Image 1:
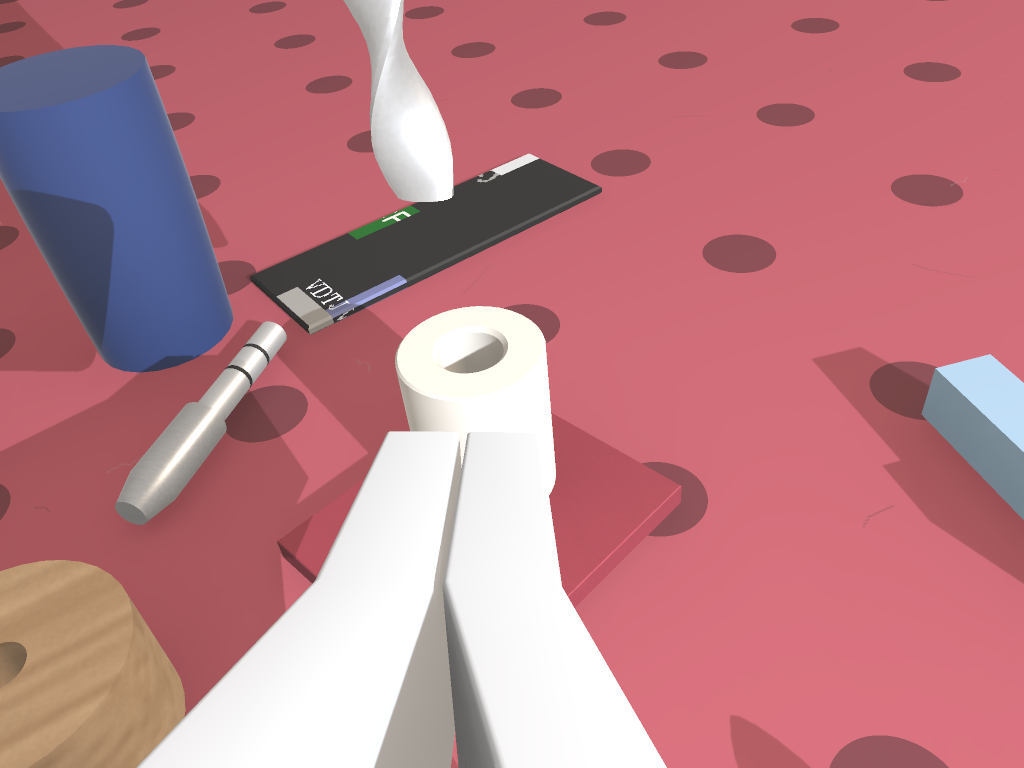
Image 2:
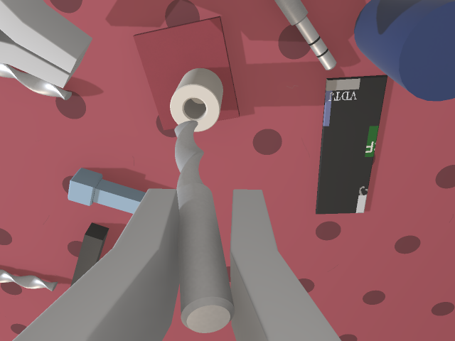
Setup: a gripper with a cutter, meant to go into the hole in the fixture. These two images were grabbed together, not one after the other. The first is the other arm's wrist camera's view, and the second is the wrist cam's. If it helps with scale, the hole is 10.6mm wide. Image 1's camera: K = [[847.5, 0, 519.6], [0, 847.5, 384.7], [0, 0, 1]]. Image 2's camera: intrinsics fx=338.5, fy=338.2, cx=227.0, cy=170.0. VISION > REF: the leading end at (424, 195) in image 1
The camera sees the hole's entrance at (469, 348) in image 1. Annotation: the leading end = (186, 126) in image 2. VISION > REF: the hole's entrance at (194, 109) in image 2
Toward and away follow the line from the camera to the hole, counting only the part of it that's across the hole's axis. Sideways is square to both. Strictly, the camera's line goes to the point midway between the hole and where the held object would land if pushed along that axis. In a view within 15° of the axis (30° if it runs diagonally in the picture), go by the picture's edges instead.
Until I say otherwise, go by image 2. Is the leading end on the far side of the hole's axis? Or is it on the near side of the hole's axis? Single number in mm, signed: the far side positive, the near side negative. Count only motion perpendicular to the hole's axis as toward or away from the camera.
-3.0

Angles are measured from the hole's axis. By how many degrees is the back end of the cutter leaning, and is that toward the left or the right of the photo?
10°, toward the right.

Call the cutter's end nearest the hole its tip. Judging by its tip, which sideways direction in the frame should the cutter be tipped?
Right
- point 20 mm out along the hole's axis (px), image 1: (452, 237)
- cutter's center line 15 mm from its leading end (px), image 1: (395, 81)
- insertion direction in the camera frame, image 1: [0.08, 0.76, 0.65]
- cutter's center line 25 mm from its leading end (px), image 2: (189, 157)
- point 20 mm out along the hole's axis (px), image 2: (189, 126)
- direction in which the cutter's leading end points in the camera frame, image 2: [-0.15, -0.52, 0.84]
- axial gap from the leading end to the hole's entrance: 27.7 mm
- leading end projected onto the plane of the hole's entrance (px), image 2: (194, 102)
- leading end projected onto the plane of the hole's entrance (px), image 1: (452, 356)

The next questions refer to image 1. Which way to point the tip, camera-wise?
Away from the camera.
